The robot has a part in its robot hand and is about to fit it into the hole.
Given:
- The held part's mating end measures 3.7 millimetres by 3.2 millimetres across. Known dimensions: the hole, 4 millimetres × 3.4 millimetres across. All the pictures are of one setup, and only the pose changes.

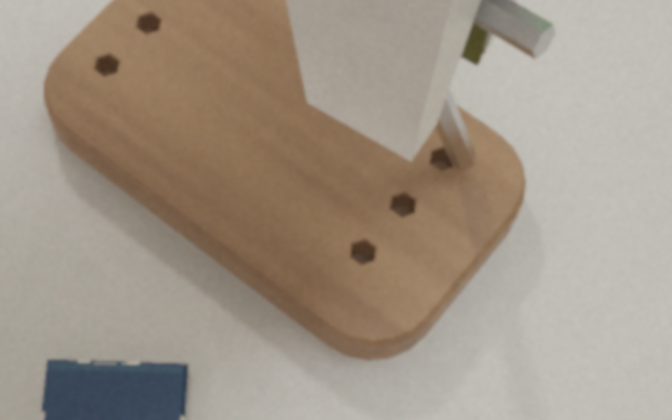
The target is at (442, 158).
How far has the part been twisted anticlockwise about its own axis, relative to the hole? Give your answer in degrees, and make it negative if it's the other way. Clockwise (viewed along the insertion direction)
-2
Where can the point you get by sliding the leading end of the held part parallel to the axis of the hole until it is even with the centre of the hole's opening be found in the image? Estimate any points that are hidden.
(462, 166)
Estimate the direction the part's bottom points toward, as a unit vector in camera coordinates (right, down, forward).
[0.28, 0.28, 0.92]

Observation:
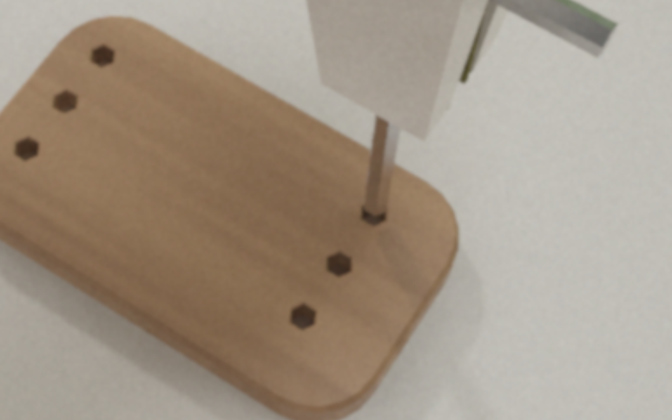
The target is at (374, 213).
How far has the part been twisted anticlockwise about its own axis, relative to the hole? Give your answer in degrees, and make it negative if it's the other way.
0
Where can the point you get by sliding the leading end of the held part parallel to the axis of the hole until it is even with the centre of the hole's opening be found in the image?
(374, 213)
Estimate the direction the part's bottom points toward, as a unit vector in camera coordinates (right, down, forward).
[0.00, 0.38, 0.93]

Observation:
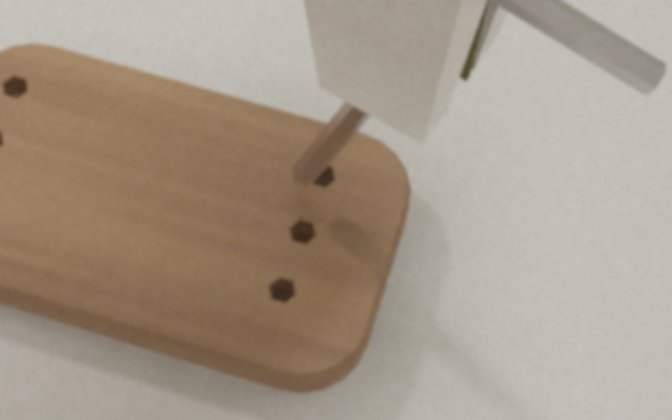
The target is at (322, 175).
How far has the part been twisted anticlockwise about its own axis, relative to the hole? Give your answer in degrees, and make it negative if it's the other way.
-8
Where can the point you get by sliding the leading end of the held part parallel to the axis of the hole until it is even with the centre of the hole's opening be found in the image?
(302, 190)
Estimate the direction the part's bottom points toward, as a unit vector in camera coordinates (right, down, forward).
[-0.27, 0.26, 0.93]
